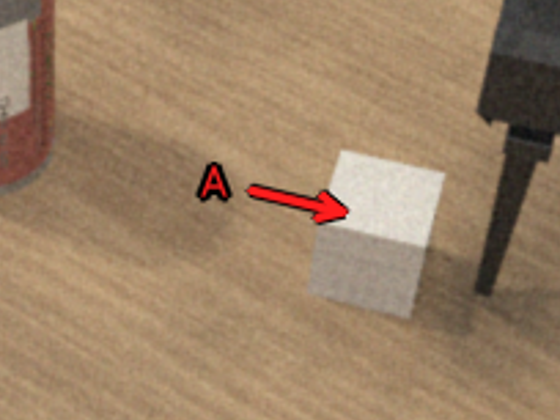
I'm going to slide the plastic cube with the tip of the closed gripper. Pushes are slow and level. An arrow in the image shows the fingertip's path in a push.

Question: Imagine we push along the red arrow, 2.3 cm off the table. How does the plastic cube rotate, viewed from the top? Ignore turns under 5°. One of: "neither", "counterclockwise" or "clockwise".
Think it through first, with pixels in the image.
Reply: The push goes from (252, 190) to (341, 212).
In the image, it goes mostly right.
The center of mass is at (375, 233). Projected to the push's height, it's at (377, 220).
The push's line passes through the center of mass.
Pushing right, through the center of mass, slides it with almost no turn.
Answer: neither
